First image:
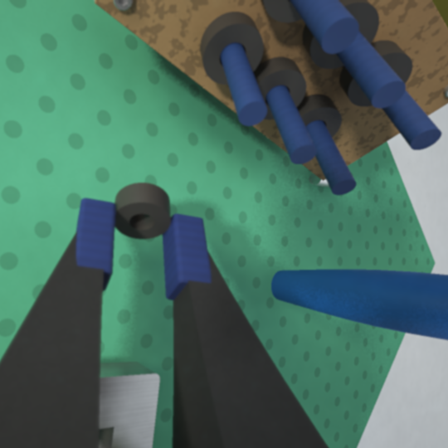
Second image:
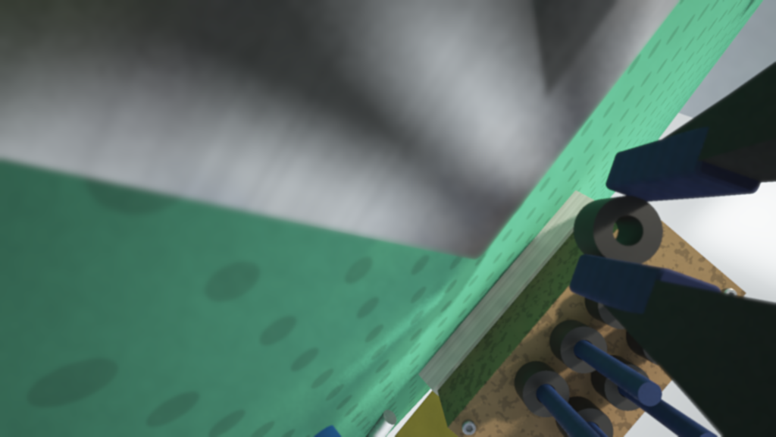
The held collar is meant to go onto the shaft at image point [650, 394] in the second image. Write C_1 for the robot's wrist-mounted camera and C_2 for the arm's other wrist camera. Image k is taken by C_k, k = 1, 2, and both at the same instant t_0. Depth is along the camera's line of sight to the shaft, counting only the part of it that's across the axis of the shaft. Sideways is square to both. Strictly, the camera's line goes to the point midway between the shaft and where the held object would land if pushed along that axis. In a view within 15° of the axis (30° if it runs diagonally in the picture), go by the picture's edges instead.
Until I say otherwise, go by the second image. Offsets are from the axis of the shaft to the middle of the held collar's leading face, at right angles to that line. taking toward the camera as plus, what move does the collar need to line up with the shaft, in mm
-27.5 mm
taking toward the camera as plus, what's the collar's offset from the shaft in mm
+27.5 mm
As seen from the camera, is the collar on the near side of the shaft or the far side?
near
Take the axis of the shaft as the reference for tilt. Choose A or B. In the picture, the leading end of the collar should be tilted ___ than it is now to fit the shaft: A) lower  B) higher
B
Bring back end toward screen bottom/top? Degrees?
Toward screen bottom, 2°
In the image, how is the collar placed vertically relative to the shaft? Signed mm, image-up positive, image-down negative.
+35.1 mm
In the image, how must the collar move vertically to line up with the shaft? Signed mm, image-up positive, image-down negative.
-35.1 mm
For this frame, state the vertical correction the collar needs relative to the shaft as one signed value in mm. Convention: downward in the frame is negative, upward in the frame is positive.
-35.1 mm
